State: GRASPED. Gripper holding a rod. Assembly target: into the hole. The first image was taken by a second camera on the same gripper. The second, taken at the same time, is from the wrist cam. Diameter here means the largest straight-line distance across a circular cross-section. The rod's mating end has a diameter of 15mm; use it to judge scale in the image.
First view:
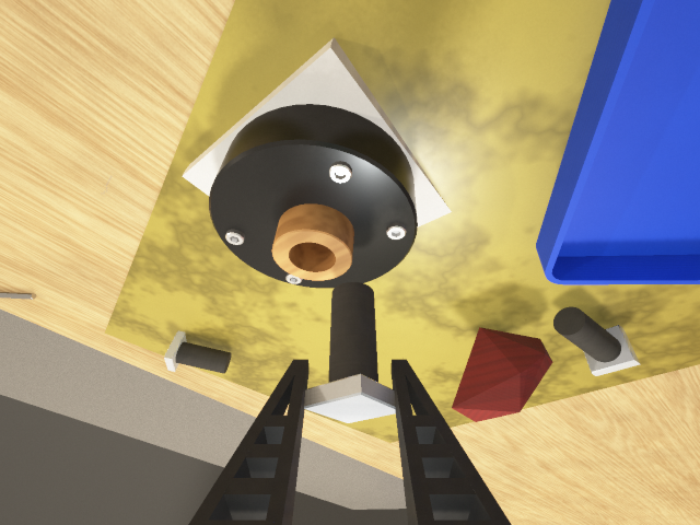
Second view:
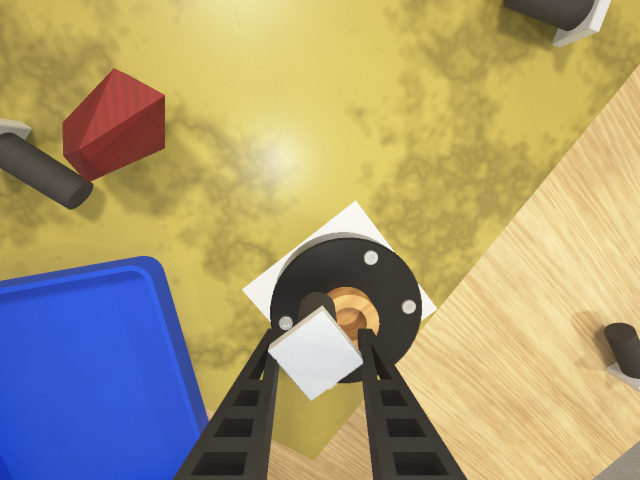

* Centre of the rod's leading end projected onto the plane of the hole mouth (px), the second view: (316, 303)

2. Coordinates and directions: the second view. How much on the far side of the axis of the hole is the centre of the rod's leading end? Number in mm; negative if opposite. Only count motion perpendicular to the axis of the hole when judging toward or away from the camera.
-13.7
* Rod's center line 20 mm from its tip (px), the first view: (353, 346)
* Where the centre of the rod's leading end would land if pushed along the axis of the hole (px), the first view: (354, 277)

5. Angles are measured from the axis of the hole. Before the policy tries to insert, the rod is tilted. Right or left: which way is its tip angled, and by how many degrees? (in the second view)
Right, 3 degrees

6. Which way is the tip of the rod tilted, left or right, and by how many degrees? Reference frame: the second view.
Right, 3 degrees
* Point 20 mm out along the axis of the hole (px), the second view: (356, 346)
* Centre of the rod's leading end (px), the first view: (352, 294)
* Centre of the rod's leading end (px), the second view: (317, 309)
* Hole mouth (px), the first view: (312, 258)
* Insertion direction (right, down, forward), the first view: [0.06, -0.79, 0.62]
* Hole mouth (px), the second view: (349, 324)
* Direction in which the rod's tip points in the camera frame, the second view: [0.00, -0.16, 0.99]
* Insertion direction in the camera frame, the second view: [-0.06, -0.16, 0.99]
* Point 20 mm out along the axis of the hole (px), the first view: (304, 308)

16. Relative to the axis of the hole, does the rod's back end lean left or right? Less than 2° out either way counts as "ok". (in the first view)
Right
